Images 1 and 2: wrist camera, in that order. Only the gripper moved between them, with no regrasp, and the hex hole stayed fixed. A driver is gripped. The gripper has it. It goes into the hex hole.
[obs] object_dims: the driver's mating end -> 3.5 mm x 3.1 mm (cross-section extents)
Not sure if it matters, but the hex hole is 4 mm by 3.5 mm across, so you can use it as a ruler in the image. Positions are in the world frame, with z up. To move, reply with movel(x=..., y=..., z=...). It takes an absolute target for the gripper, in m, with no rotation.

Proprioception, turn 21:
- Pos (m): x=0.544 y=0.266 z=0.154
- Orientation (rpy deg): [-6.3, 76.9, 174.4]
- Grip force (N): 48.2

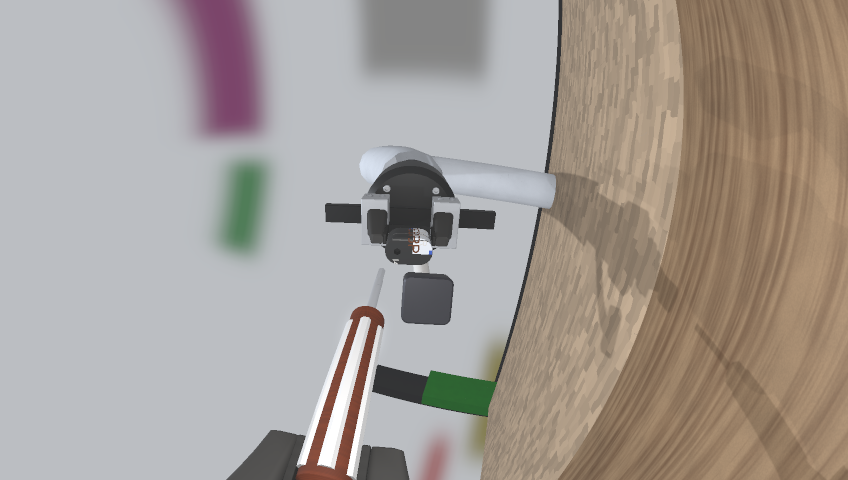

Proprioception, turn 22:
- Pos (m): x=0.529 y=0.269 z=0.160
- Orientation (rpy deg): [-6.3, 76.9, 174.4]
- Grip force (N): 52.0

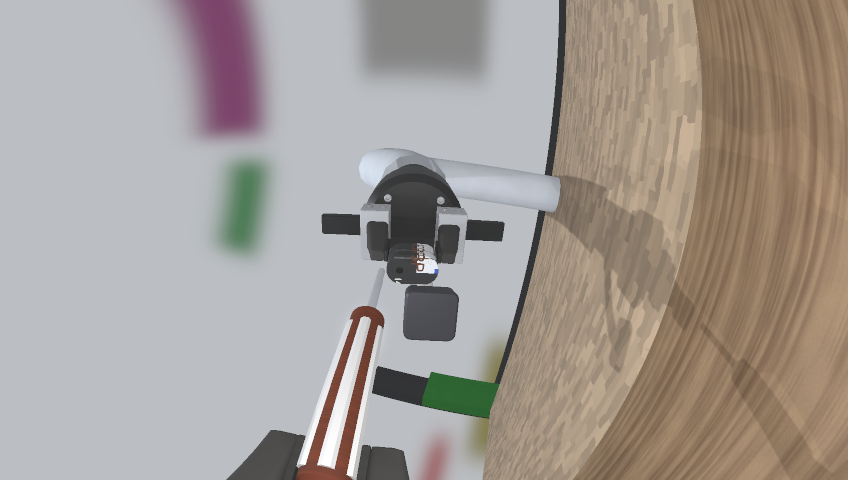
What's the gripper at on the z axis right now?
0.160 m

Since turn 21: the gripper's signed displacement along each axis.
x=-0.015 y=0.003 z=0.006
